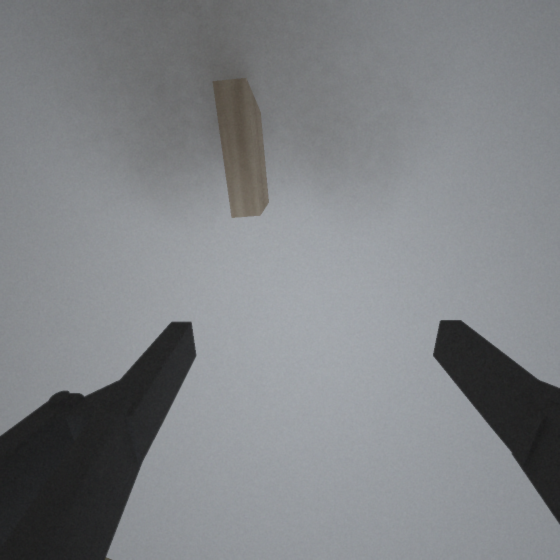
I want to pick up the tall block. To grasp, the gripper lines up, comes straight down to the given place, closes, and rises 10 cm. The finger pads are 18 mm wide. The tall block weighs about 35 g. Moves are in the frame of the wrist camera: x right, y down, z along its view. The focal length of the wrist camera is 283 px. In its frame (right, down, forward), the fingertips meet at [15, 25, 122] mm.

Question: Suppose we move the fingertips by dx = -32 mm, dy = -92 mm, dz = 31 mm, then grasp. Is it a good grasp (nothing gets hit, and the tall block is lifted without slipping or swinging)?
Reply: Yes.

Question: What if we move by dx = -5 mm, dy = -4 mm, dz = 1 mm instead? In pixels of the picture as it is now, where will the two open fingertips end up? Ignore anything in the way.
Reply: [184, 328] and [424, 327]

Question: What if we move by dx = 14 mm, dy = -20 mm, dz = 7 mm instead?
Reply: [228, 292] and [457, 291]
